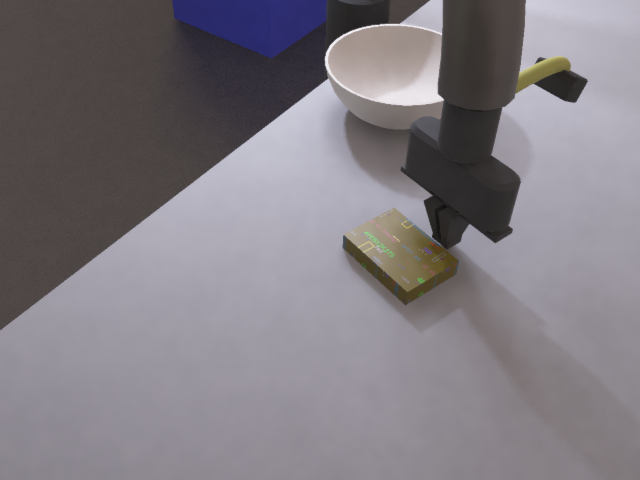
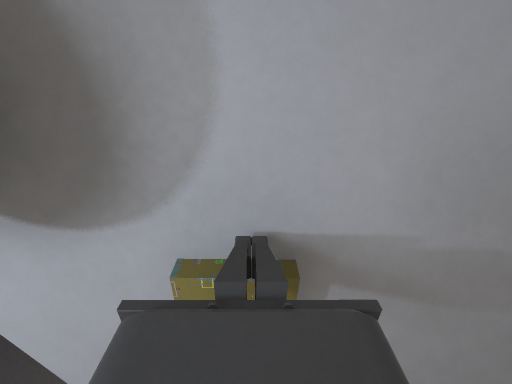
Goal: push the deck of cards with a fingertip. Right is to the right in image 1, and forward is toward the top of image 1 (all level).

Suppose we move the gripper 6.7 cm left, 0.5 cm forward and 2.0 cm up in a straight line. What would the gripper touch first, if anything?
The deck of cards
